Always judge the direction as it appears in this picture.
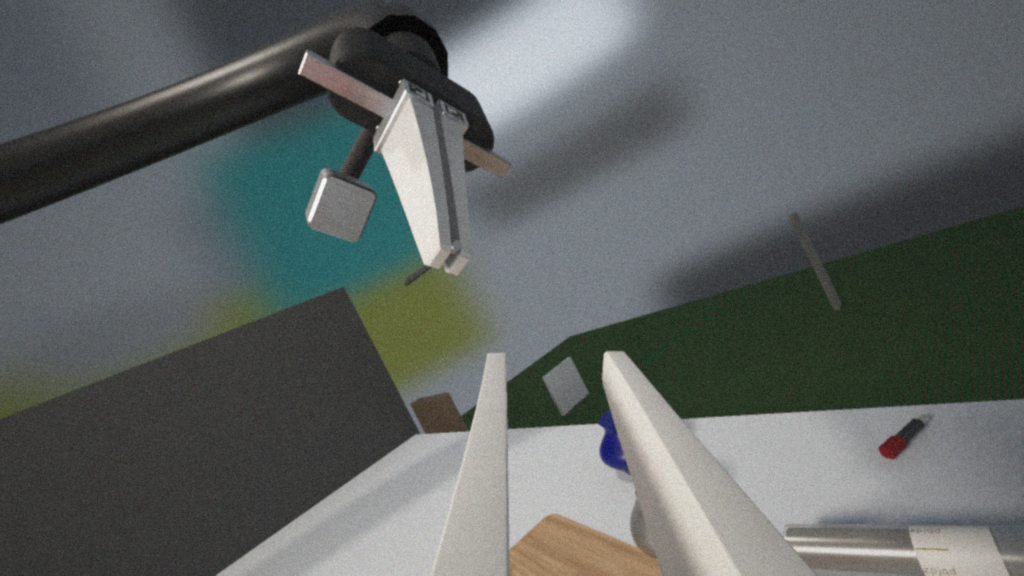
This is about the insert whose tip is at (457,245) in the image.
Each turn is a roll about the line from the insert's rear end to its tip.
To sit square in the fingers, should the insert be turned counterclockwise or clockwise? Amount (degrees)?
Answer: 27 degrees counterclockwise
